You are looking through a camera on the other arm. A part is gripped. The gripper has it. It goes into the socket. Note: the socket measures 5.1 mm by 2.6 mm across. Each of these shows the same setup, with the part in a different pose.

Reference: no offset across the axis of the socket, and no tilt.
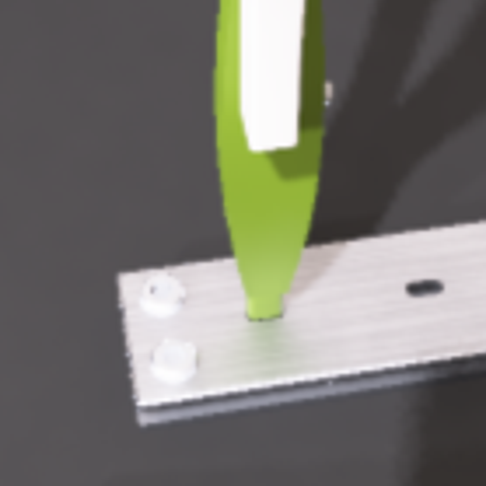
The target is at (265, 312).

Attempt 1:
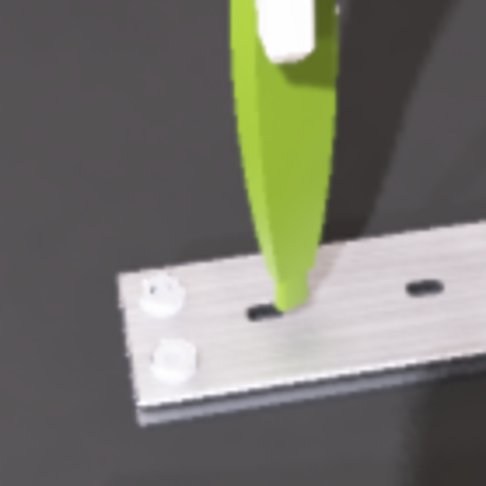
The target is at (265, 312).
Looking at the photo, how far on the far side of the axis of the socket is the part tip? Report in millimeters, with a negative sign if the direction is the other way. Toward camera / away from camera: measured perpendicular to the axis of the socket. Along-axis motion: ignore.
-1
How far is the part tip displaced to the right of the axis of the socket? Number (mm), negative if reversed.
3
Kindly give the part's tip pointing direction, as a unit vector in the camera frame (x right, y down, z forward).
[0.04, 0.79, 0.61]

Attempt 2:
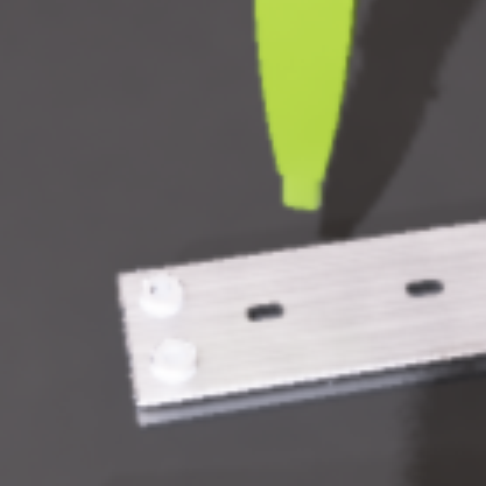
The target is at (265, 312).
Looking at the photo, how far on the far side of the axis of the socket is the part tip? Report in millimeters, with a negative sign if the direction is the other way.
7
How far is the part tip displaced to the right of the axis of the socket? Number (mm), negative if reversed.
4
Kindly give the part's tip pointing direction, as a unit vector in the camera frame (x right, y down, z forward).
[0.00, 0.73, 0.69]

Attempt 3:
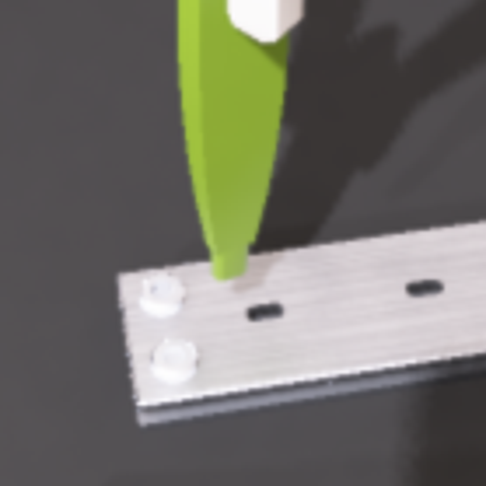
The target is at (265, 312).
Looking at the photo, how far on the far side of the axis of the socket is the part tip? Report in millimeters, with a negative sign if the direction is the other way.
0
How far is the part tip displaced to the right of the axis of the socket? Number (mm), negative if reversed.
-4
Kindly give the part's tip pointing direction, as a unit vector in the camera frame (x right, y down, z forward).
[-0.02, 0.73, 0.68]

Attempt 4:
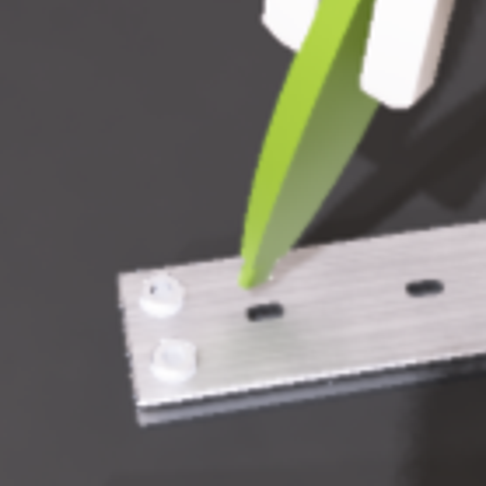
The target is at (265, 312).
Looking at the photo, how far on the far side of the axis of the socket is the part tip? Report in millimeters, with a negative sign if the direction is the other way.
2
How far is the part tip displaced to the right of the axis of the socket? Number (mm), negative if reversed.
-2
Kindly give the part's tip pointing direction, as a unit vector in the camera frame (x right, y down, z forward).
[-0.26, 0.61, 0.75]

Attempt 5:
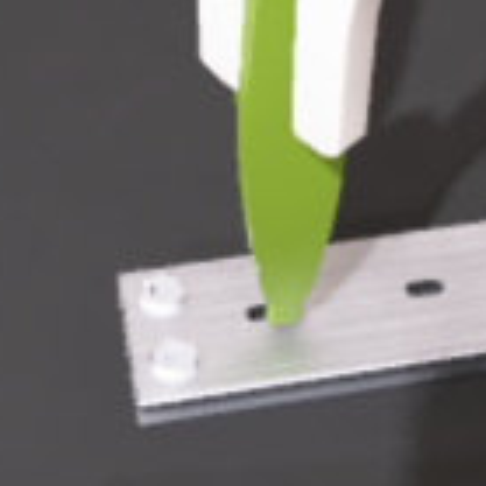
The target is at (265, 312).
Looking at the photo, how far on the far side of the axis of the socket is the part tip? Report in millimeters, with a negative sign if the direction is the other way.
-2
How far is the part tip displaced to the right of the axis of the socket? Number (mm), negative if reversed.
2
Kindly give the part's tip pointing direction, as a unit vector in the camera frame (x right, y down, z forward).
[-0.01, 0.60, 0.80]

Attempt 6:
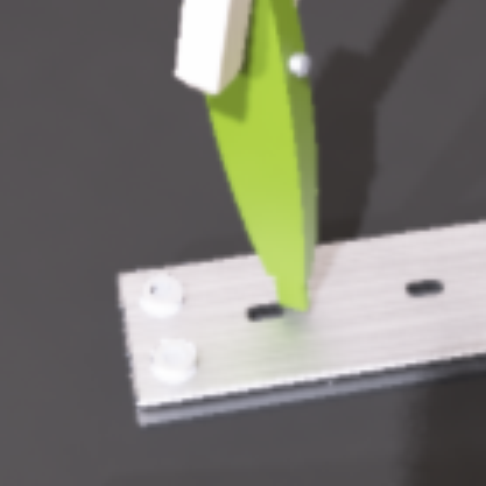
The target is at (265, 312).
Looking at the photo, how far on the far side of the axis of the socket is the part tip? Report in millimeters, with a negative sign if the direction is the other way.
1
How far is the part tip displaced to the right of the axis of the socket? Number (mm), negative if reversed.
4
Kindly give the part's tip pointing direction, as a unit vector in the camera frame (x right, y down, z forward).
[0.14, 0.71, 0.69]

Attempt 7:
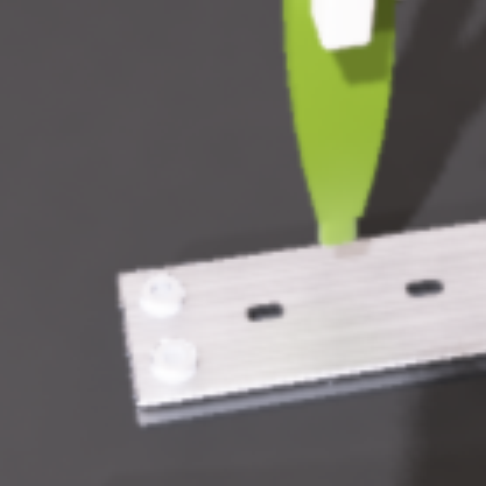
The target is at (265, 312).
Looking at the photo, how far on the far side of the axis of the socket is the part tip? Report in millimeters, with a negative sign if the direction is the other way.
6
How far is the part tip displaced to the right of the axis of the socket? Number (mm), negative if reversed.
9
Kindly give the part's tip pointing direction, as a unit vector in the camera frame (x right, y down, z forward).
[0.04, 0.61, 0.79]
